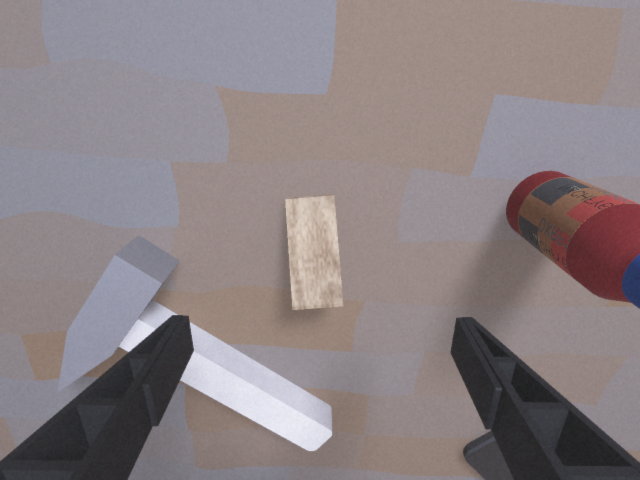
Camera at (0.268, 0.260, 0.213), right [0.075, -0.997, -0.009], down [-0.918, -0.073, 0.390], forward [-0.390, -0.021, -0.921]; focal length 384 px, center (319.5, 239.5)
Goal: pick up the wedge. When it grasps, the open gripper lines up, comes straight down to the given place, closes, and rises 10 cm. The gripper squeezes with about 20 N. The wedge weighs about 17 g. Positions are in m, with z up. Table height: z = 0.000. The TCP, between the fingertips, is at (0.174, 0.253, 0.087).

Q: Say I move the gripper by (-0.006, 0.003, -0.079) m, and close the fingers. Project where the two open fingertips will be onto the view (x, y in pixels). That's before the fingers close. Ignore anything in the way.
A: (229, 259) and (404, 260)

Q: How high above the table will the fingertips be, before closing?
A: 0.007 m

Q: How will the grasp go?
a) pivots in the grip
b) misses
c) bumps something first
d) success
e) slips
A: d
